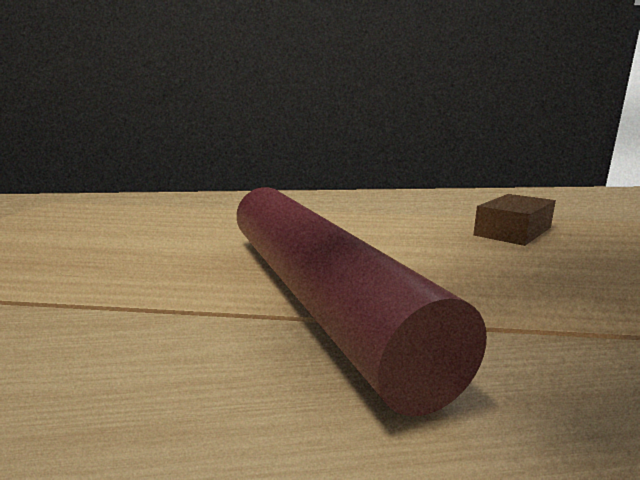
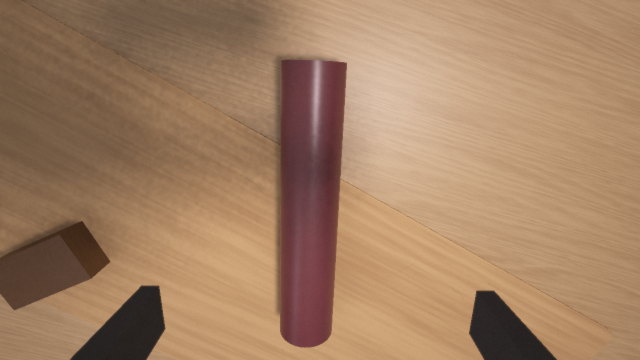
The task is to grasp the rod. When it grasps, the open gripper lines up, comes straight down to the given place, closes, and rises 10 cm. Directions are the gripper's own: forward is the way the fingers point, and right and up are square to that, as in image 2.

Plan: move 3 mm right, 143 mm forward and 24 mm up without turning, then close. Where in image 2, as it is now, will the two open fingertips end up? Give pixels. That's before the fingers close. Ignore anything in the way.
(264, 124) and (384, 125)

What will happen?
It's held firmly, and lifts cleanly.

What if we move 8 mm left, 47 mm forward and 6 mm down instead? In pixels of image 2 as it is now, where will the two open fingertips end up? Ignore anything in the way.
(197, 239) and (394, 242)

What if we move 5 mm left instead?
(141, 308) and (451, 313)
